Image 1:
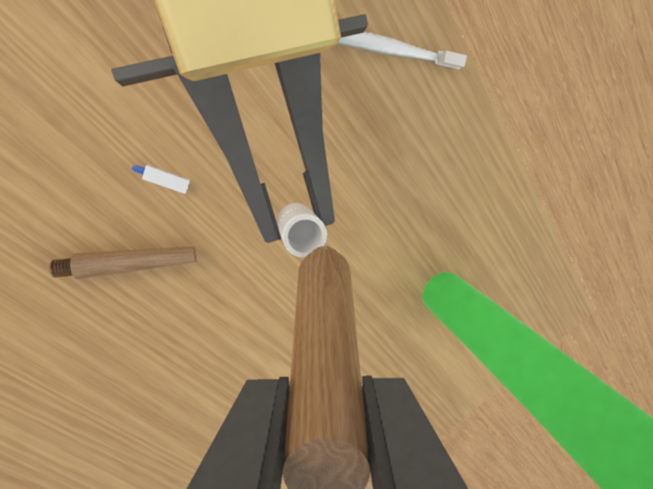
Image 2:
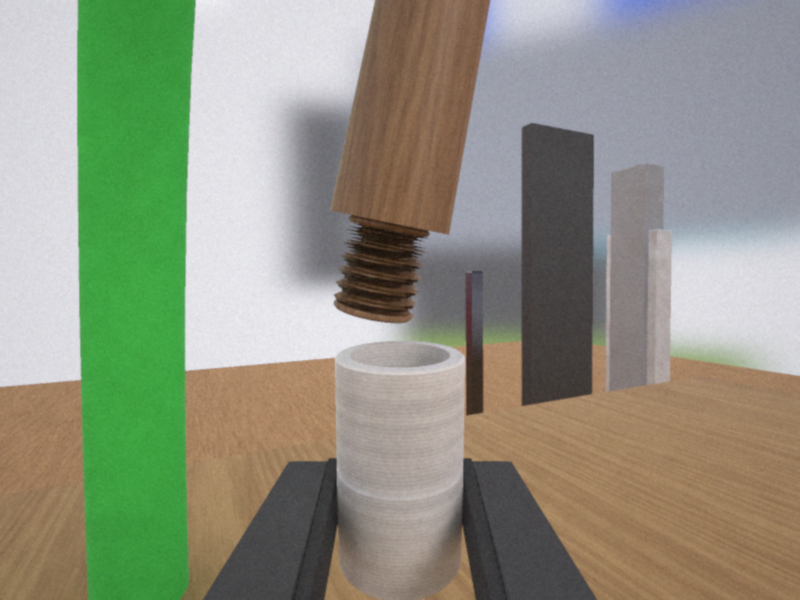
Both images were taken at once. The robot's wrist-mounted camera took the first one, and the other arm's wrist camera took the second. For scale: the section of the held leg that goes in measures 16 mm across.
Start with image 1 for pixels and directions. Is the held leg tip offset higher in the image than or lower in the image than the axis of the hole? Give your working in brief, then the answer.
Tip at (324, 261), hole at (305, 236)
Gap along the axis ≈ 5.0 mm
Pushed straight in, it lands at (322, 258)
Its miss has a component of 22.6 px down in the image
Scale that way ≈ 1.99 px/mm
Offset = 22.6 / 1.99 = 11.4 mm
=> Lower
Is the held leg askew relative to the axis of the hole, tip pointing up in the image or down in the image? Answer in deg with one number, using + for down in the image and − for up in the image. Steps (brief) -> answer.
Tip at (324, 261)
50 mm back along its center line: (324, 307)
If it were straight, that would be at (354, 305)
The difference has a component of 0.1 px down in the image
At about 2.67 px/mm, that's 0.1 / 2.67 = 0.0 mm
Its rear end leans asin(0.0 / 50) = 0° that way
=> 0
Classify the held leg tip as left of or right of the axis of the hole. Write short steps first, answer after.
Tip at (324, 261), hole at (305, 236)
Gap along the axis ≈ 5.0 mm
Pushed straight in, it lands at (322, 258)
Its miss has a component of 17.0 px right
Scale that way ≈ 2.04 px/mm
Offset = 17.0 / 2.04 = 8.3 mm
=> Right
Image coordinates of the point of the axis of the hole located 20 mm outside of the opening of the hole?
(312, 247)
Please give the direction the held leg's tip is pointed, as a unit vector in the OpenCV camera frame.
[-0.01, -0.27, 0.96]
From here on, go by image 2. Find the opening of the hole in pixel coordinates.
(399, 353)
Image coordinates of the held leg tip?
(372, 312)
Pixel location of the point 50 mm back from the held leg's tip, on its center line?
(426, 36)
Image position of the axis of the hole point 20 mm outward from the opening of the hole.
(399, 230)
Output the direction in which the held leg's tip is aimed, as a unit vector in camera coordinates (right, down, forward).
[-0.20, 0.97, 0.16]
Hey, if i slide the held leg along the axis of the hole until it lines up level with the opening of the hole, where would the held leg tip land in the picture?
(372, 337)
